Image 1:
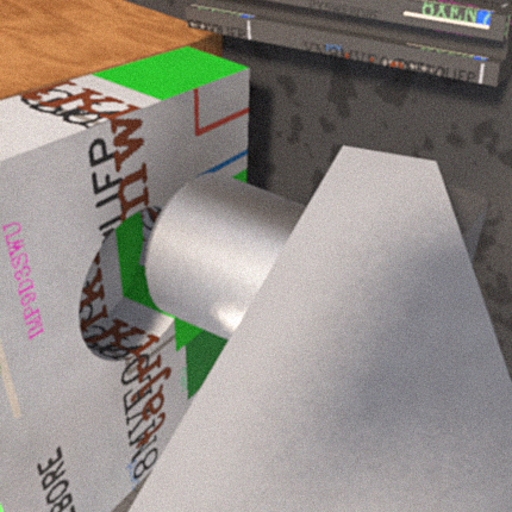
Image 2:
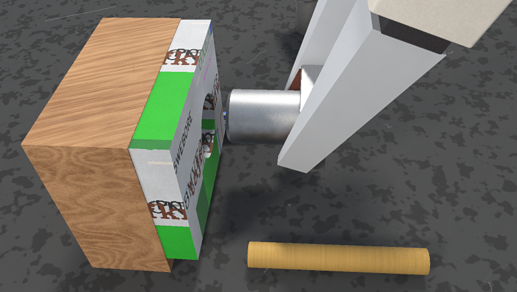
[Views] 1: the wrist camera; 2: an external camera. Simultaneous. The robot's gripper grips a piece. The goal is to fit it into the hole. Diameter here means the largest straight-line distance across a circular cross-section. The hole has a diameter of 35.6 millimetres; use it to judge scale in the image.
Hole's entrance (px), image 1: (143,284)
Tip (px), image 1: (190,241)
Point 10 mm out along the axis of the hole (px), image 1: (182,301)
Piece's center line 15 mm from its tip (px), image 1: (253,267)
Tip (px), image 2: (229,116)
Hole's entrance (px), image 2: (208,125)
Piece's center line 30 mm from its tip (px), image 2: (282,117)
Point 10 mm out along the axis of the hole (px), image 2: (226,126)
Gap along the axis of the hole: 9.3 mm
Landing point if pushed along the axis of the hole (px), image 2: (213,115)
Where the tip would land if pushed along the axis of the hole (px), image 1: (151,226)

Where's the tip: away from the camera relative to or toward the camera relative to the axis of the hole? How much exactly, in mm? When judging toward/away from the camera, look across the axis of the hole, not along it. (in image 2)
Away, 12.0 mm

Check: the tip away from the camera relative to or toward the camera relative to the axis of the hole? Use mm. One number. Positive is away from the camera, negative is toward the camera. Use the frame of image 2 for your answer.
12.0

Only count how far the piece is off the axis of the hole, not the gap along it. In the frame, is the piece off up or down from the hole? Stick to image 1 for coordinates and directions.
up

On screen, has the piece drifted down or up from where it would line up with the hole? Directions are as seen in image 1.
Up
